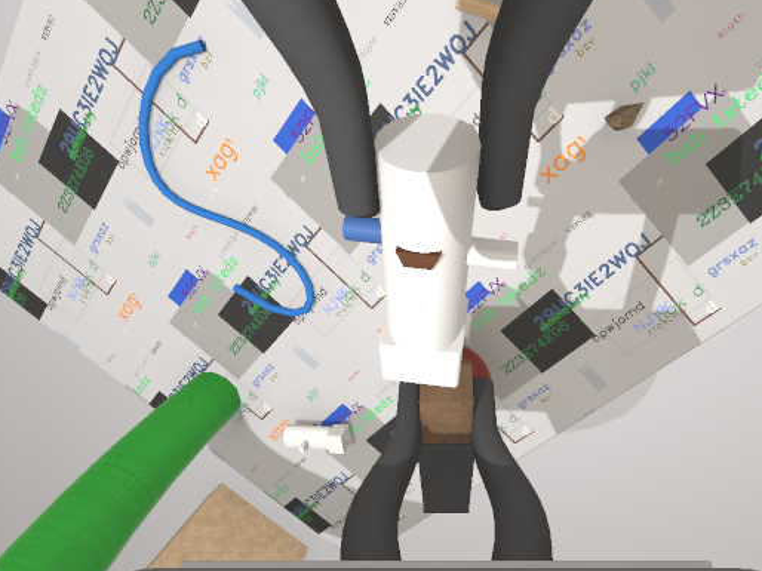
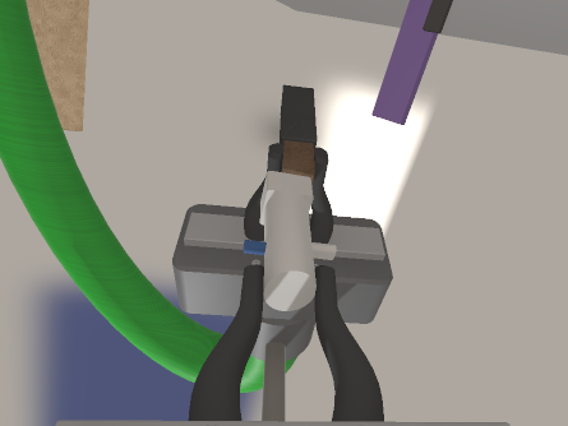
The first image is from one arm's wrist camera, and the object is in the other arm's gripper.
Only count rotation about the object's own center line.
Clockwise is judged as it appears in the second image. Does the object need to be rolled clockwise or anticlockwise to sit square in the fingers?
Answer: Anticlockwise

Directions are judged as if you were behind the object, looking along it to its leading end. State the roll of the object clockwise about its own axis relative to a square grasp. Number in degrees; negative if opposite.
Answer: 12

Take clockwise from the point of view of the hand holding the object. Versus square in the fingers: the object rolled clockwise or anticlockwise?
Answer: Clockwise

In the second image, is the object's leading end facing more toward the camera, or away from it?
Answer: Away

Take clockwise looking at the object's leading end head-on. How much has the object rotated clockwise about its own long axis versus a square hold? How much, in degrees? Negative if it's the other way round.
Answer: -12
